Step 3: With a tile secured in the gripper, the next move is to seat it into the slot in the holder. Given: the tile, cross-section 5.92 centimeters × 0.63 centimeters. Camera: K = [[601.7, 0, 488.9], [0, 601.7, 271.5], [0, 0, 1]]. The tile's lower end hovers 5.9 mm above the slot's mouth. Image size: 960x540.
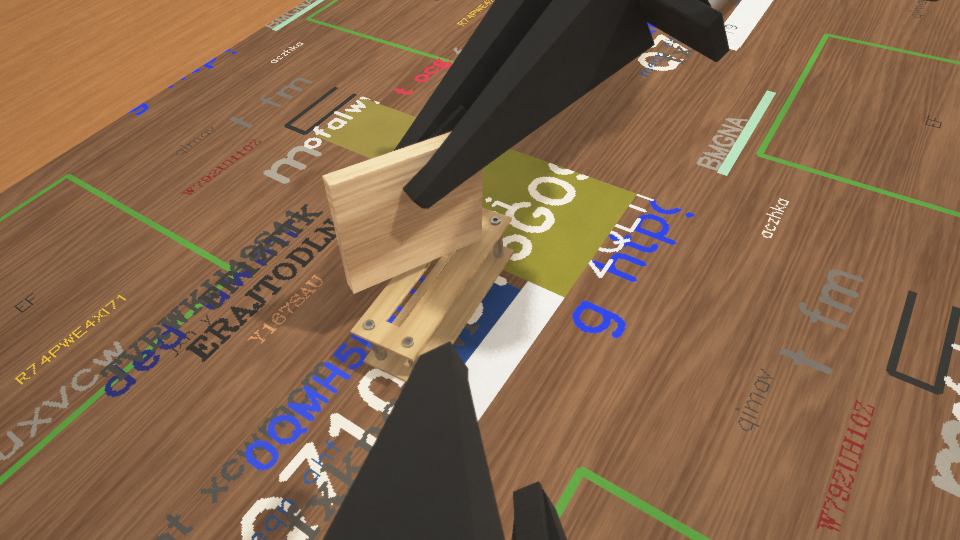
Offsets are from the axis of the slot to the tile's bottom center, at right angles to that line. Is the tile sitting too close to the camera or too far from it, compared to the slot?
Too far

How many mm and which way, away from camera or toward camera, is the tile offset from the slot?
2.0 mm away from the camera.

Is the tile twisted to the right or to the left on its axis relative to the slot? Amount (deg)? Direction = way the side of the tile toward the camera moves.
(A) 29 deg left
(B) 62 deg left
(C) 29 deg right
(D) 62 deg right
A

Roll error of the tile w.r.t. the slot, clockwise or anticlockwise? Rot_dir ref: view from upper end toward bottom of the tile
clockwise

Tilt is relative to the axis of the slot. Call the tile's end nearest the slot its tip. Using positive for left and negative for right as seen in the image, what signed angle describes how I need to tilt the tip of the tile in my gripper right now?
-6°

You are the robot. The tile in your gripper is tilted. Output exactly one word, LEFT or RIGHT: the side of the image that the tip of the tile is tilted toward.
LEFT

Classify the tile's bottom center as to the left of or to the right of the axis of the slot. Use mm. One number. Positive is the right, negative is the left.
-5.1

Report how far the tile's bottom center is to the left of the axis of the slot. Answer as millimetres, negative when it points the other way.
5.1
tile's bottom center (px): [417, 260]
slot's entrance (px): [431, 270]
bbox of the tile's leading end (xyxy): [347, 230, 481, 294]
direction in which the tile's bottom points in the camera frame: [-0.02, 0.67, 0.74]
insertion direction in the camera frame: [0.07, 0.64, 0.77]
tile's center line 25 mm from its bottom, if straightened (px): [406, 218]
